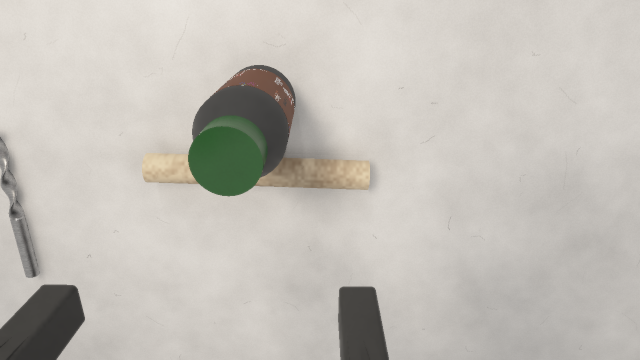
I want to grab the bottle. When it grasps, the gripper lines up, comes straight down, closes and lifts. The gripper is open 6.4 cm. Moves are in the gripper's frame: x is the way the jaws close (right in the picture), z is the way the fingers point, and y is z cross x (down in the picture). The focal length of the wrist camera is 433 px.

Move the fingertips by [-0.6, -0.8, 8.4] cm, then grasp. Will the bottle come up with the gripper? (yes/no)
yes

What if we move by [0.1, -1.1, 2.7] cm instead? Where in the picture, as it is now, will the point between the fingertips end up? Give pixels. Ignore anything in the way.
[230, 216]
